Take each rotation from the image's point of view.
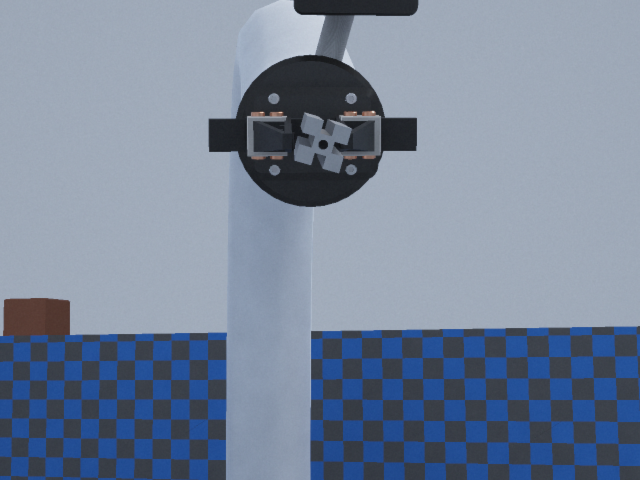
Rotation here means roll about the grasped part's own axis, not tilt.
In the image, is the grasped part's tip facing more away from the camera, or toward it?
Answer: toward
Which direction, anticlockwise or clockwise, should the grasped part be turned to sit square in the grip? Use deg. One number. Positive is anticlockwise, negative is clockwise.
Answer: +16
